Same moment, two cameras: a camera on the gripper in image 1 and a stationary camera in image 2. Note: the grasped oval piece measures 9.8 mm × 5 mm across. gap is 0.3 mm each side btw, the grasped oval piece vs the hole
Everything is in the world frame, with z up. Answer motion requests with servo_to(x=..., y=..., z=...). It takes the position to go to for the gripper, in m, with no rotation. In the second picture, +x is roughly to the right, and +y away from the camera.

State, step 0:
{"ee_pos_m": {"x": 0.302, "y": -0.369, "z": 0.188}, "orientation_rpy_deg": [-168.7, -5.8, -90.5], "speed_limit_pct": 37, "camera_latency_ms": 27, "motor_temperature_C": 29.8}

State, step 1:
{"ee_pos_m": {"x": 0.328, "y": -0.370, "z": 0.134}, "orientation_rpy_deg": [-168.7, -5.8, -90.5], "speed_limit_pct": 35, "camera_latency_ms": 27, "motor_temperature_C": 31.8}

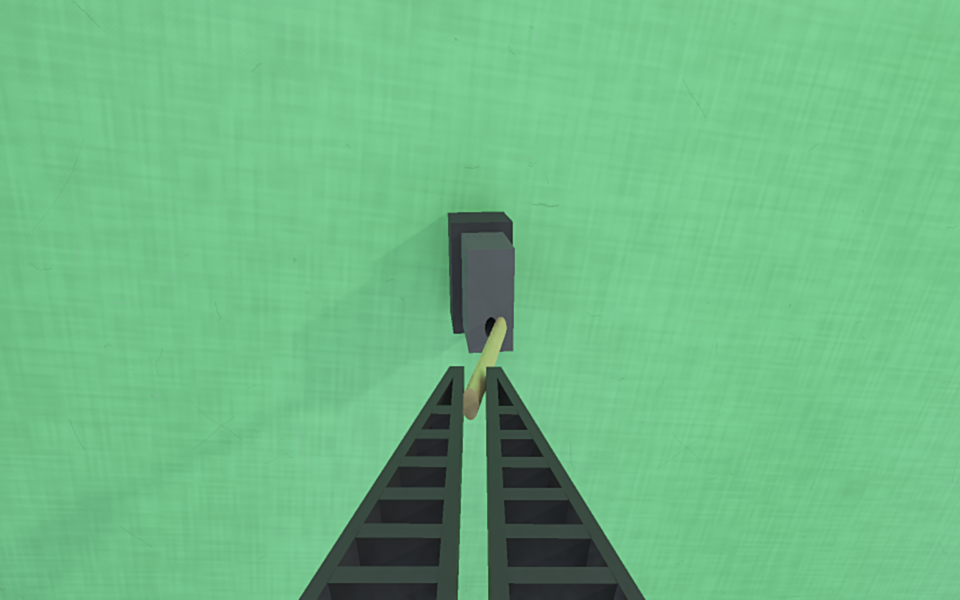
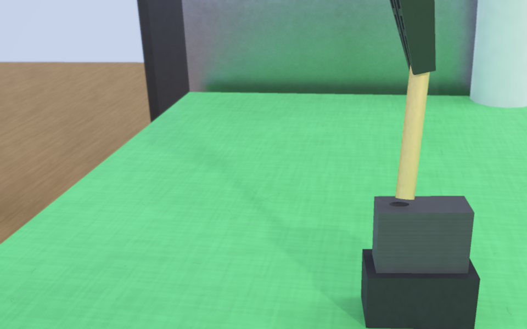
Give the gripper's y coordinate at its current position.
-0.370 m
